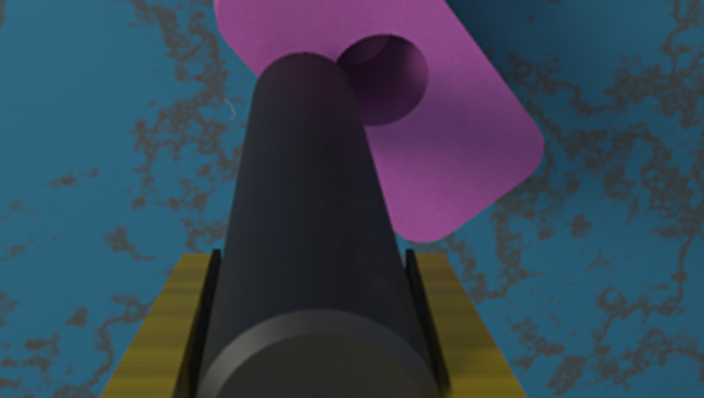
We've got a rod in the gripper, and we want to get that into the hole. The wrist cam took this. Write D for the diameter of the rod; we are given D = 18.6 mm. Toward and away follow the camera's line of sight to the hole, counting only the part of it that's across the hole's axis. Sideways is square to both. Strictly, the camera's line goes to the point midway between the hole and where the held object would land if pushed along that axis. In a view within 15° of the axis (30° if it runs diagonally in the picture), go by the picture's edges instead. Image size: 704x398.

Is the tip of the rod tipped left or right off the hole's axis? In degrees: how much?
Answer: 3 degrees right
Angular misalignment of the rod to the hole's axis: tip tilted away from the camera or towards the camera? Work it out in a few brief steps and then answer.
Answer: Tip at (303, 101)
50 mm back along its center line: (308, 205)
If it were straight, that would be at (365, 285)
The difference has a component of 86.7 px towards the camera
At about 6.49 px/mm, that's 86.7 / 6.49 = 13.4 mm
Its tail end leans asin(13.4 / 50) = 16° that way, so its tip points away from the camera
So: away
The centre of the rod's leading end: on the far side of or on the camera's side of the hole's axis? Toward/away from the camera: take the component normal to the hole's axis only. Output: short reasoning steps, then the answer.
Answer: Tip at (303, 101), hole at (379, 81)
Gap along the axis ≈ 5.8 mm
Pushed straight in, it lands at (298, 86)
Its miss has a component of 27.1 px towards the camera
Scale that way ≈ 4.64 px/mm
Offset = 27.1 / 4.64 = 5.8 mm
So: camera's side
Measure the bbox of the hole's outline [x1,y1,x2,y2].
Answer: [328, 34, 428, 126]
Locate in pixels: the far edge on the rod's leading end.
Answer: (320, 141)
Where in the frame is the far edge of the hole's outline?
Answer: (395, 121)
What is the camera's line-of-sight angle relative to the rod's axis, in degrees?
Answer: 15
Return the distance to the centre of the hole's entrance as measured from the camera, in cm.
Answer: 16.6 cm
